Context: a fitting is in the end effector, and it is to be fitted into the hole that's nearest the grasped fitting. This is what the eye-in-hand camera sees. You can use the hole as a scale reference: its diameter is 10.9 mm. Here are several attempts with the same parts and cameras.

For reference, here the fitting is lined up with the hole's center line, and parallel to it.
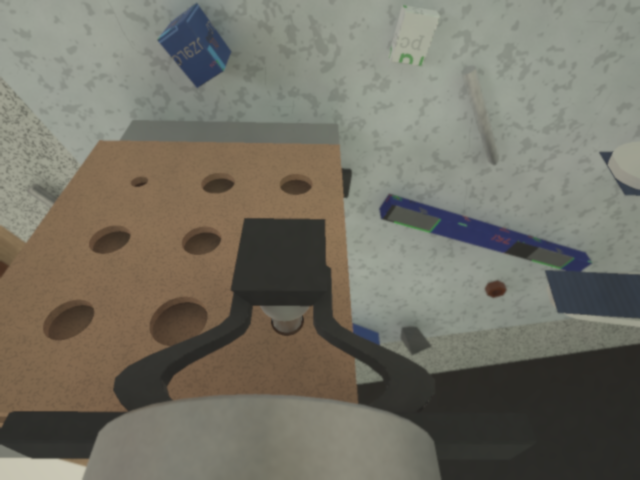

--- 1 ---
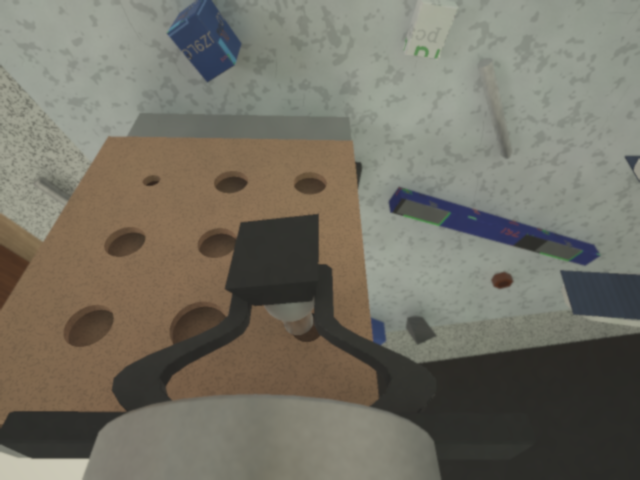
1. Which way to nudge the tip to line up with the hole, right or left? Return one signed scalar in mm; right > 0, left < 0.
2.6
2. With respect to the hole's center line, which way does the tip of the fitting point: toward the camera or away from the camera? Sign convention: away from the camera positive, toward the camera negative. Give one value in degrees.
-7
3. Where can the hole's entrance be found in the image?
(307, 326)
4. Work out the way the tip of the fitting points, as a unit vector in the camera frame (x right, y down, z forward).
[0.14, 0.72, 0.68]
